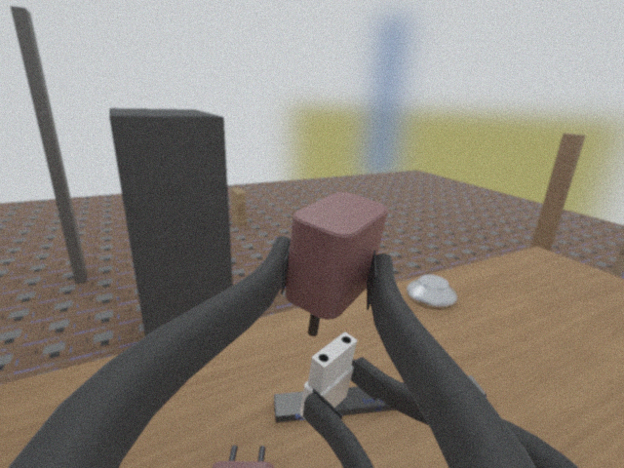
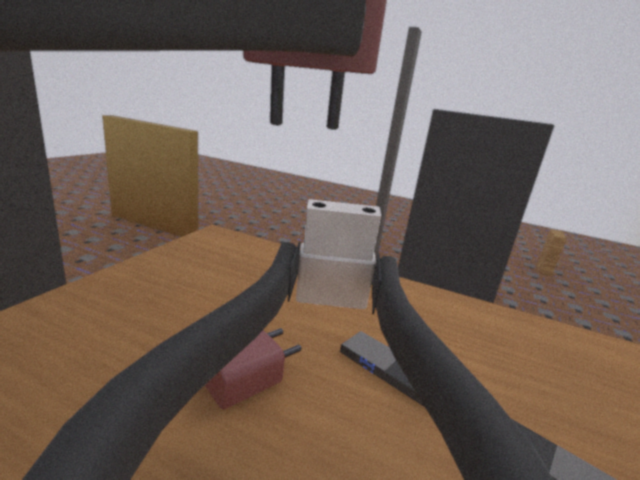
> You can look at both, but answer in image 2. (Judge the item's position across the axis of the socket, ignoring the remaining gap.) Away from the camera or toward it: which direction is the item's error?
Toward the camera.

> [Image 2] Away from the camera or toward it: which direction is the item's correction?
Away from the camera.

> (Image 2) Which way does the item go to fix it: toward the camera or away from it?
Away from the camera, 1.6 mm.

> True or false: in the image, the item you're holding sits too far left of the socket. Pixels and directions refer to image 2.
True

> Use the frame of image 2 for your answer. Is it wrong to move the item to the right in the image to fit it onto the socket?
No
